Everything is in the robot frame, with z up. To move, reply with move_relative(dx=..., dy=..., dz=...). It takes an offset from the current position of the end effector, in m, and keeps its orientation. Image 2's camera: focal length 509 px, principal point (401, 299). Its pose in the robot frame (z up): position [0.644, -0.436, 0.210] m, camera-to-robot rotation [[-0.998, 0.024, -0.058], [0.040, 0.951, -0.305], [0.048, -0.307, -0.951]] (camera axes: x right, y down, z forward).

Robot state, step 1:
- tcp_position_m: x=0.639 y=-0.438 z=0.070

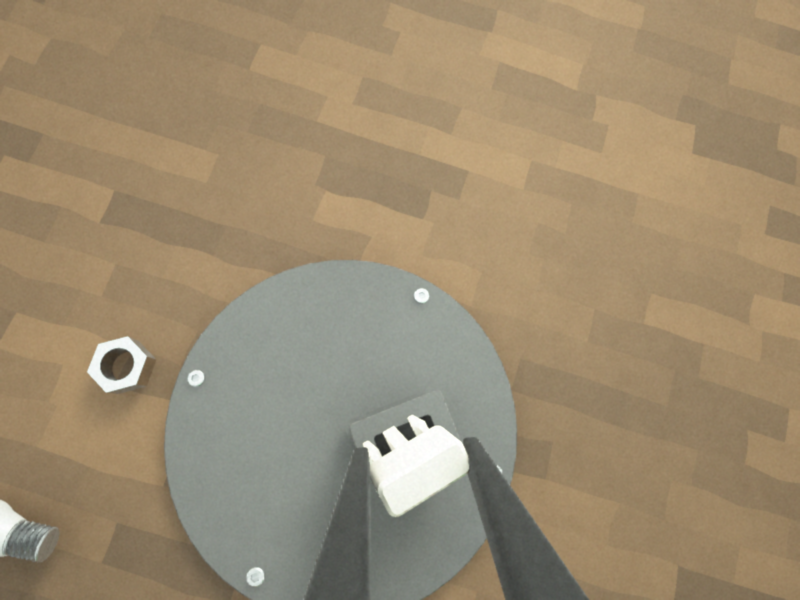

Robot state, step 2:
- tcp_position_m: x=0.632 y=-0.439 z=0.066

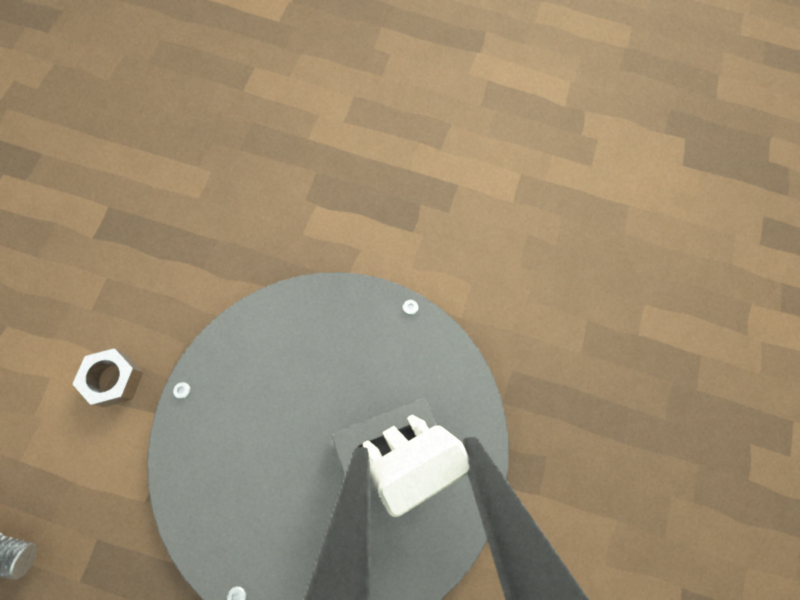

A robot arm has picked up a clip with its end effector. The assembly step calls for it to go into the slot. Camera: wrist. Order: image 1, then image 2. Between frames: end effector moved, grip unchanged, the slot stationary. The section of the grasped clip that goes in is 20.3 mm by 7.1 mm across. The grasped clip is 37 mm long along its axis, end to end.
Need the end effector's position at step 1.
x=0.639 y=-0.438 z=0.070
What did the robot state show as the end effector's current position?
x=0.632 y=-0.439 z=0.066
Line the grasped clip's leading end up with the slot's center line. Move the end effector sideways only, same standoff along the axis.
move_relative(dx=0.001, dy=0.002, dz=0.000)
